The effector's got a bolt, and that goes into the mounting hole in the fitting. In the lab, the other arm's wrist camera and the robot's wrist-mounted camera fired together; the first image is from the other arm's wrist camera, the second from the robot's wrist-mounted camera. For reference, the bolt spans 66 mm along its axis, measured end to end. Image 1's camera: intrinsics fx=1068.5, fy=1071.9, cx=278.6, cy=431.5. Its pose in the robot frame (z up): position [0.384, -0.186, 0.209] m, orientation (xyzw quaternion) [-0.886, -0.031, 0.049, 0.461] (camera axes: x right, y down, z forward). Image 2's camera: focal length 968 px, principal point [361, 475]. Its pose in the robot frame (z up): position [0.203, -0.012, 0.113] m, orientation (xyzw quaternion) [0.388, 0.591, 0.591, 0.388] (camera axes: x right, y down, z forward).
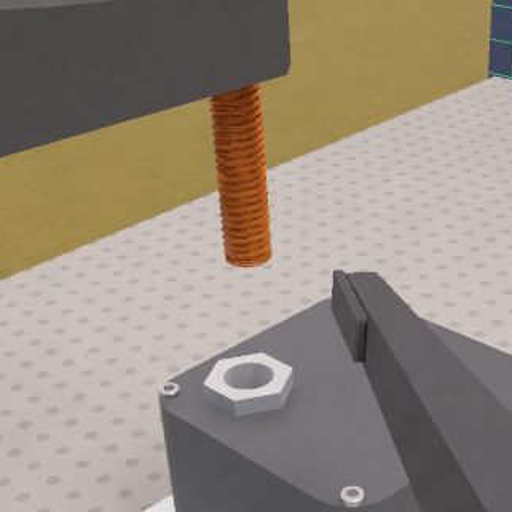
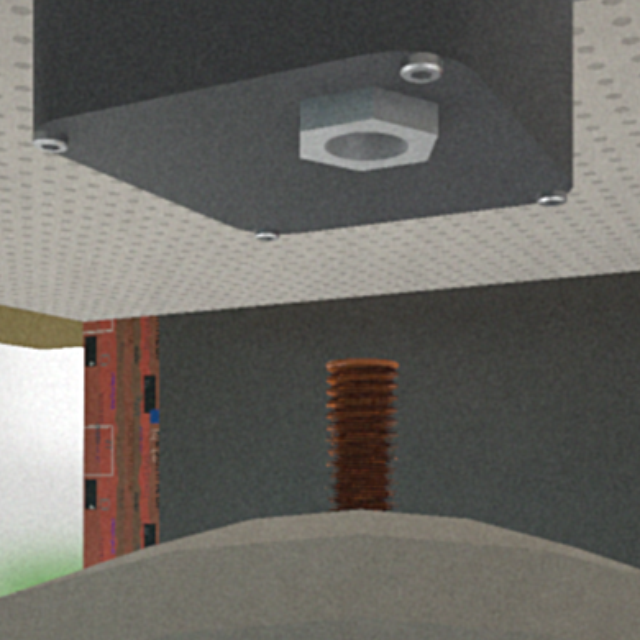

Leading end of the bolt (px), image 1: [248, 257]
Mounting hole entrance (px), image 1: [248, 376]
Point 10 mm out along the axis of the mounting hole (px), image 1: [245, 342]
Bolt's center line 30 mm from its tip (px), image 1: [238, 137]
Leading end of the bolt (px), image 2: [362, 362]
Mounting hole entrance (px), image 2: [366, 146]
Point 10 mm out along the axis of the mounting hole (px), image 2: [366, 210]
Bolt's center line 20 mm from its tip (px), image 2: [361, 487]
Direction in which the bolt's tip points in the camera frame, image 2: [0.00, -1.00, 0.00]
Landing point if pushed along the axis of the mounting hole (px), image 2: [362, 152]
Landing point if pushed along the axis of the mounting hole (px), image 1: [257, 375]
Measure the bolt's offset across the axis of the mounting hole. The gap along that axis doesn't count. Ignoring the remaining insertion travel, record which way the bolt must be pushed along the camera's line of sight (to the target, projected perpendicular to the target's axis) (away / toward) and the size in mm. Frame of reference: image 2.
Toward, 2.4 mm
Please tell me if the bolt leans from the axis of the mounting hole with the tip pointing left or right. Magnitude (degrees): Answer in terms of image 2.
0 deg
